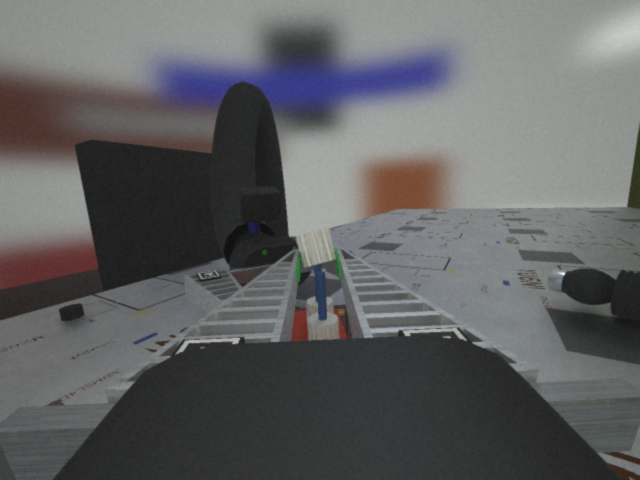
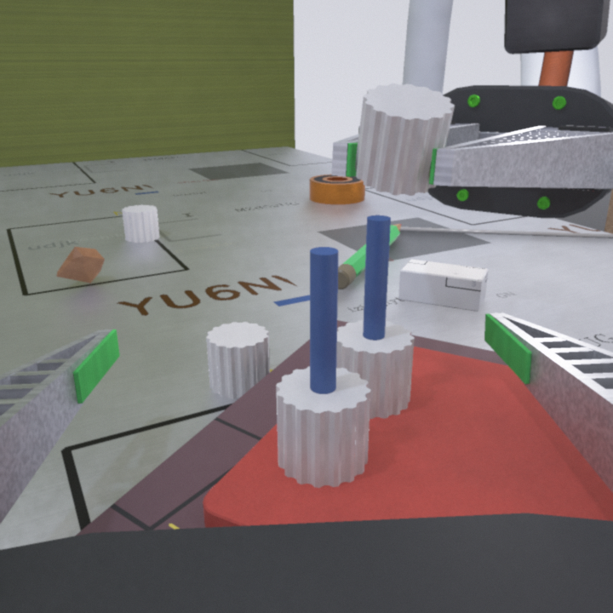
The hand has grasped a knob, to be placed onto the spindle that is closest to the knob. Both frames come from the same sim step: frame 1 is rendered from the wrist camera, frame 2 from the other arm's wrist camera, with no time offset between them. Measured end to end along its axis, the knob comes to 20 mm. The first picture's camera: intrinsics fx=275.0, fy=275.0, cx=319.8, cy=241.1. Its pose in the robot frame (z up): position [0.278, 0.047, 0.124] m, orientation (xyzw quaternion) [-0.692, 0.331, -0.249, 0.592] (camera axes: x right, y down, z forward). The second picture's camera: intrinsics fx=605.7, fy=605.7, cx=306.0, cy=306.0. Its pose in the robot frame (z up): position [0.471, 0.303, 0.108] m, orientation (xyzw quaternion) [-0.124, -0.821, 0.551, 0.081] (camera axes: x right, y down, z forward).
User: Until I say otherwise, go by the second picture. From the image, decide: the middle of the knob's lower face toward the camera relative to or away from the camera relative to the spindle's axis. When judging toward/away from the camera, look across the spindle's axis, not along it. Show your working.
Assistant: The second picture: lower end at [396, 174], spindle at [378, 217]
The first picture: lower end at [320, 263], spindle at [320, 272]
Let g be the gap along the axis, d the offset away from the second picture's camera, and s the offset to the right in the second picture
s ≈ 3.9 mm
In the second picture it looks 11.3 mm out along the axis: 0.97 g + 0.24 d = 11.3
In the first picture it looks 6.0 mm out along the axis: 0.96 g - 0.26 d - 0.11 s = 6.0
Solving: g = 9.3 mm, d = 9.6 mm
Answer: Away
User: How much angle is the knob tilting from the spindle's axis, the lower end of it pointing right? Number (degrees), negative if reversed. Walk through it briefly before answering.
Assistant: Lower end at [396, 174]
10 mm back along its center line: [402, 138]
If it were straight, that would be at [398, 134]
The difference has a component of 4.0 px right
At about 4.02 px/mm, that's 4.0 / 4.02 = 1.0 mm
Its top leans asin(1.0 / 10) = 6° that way, so its lower end points left
Answer: -6
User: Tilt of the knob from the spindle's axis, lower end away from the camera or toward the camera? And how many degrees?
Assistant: 18 degrees away
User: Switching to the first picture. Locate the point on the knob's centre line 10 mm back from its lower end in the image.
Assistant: [316, 247]
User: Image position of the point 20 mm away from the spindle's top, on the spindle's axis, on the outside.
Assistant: [319, 243]
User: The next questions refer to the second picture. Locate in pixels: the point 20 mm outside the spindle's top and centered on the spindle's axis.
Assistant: [382, 136]
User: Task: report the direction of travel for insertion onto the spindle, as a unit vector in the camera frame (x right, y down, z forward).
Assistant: [0.00, 0.93, 0.38]
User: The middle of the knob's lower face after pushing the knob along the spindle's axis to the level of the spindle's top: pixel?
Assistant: [394, 209]
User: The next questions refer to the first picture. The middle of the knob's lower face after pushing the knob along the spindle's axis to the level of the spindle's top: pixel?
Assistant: [321, 277]
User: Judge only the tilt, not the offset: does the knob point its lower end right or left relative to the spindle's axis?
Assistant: Right
